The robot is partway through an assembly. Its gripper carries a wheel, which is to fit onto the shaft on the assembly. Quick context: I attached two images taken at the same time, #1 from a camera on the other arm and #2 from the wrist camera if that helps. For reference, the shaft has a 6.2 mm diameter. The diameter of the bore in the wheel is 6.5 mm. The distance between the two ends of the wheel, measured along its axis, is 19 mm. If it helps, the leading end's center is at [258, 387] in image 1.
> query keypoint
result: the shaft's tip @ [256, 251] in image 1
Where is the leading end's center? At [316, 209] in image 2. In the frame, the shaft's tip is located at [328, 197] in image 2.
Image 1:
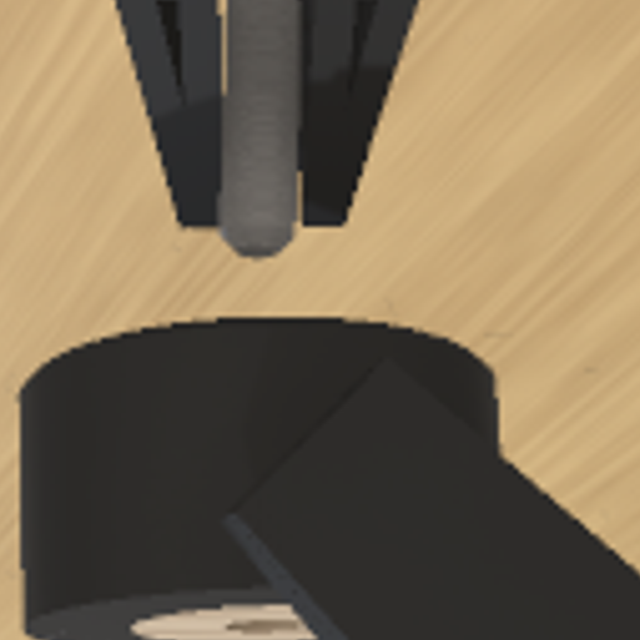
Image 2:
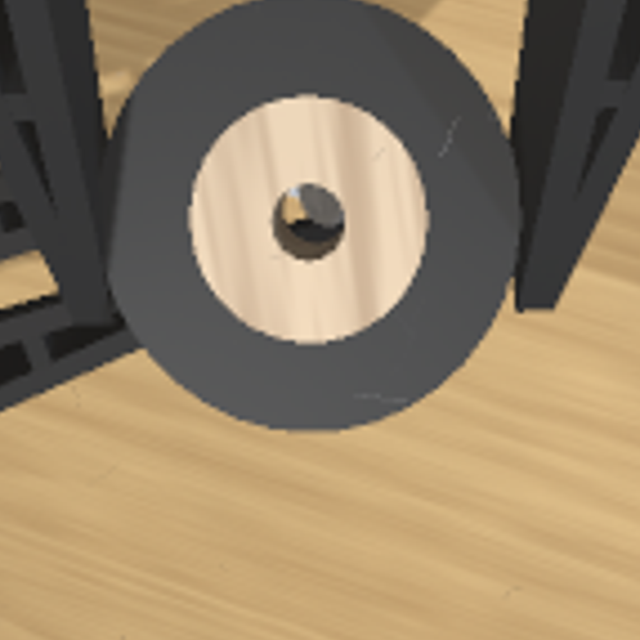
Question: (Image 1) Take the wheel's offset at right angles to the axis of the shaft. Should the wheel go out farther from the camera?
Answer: Yes
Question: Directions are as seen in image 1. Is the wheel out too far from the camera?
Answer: No
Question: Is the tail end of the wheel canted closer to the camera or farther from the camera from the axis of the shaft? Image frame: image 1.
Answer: Closer
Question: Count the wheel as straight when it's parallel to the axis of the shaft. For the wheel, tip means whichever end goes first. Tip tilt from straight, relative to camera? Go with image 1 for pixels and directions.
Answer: 3° away from the camera.
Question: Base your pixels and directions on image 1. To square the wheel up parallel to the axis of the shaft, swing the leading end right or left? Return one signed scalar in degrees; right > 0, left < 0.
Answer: 4
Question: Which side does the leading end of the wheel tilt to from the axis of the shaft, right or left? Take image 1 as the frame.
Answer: Left
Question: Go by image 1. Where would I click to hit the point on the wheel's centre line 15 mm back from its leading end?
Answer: [265, 575]
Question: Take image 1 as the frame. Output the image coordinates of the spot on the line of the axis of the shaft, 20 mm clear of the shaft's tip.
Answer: [249, 497]
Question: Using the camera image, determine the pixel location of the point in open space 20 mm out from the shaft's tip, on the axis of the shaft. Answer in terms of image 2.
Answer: [337, 218]
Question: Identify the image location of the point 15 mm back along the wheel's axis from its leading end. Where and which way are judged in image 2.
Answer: [310, 219]
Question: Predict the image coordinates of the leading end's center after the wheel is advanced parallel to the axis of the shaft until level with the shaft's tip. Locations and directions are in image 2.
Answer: [312, 198]
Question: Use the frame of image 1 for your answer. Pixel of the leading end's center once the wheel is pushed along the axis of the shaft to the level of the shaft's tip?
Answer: [262, 245]
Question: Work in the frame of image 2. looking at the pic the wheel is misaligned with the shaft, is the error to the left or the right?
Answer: to the left
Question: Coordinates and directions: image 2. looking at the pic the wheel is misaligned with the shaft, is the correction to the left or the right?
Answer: to the right
